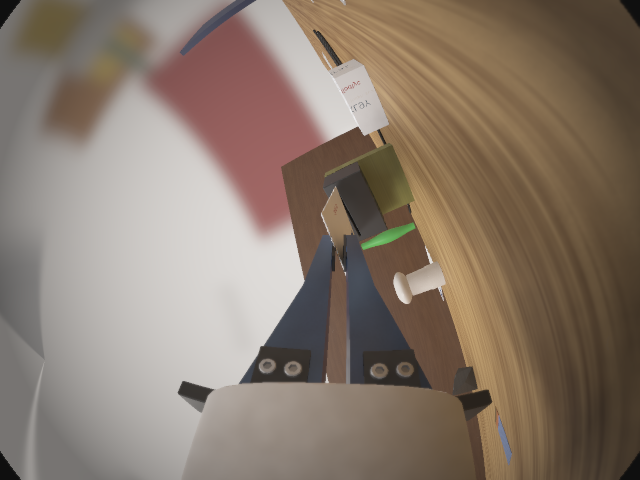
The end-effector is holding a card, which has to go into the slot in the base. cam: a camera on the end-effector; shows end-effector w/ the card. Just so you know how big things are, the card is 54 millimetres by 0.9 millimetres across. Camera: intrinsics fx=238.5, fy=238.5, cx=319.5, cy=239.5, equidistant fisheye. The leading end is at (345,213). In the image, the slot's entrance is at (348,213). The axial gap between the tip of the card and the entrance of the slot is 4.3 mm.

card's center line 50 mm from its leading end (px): (342,232)
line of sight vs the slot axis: 25°
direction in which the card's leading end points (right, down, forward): [0.16, -0.39, 0.91]
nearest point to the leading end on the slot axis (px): (348,215)
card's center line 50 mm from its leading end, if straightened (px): (347,241)

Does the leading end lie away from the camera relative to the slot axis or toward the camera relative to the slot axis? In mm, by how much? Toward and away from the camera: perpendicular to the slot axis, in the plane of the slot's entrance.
toward, 2 mm

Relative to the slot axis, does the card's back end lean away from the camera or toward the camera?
toward

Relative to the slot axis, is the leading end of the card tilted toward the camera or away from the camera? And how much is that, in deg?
away, 8°

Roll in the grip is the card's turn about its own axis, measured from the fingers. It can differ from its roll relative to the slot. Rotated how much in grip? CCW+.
+21°

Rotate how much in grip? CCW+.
-21°

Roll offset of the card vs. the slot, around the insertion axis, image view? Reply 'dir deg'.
cw 6

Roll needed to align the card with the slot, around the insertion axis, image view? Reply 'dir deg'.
ccw 6

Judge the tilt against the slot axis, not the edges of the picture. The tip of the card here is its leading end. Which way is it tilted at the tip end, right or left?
right

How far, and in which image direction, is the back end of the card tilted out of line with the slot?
4° to the left
